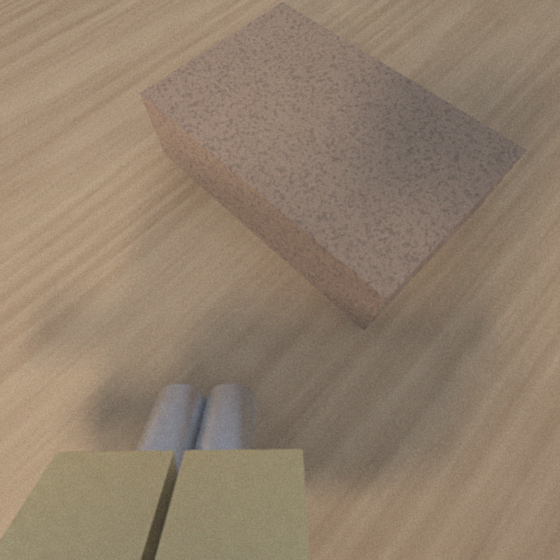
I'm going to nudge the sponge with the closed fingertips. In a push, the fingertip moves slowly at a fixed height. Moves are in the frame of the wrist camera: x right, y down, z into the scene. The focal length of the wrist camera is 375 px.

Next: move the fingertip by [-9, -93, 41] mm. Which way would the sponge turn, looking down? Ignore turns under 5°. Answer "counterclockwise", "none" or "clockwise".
clockwise
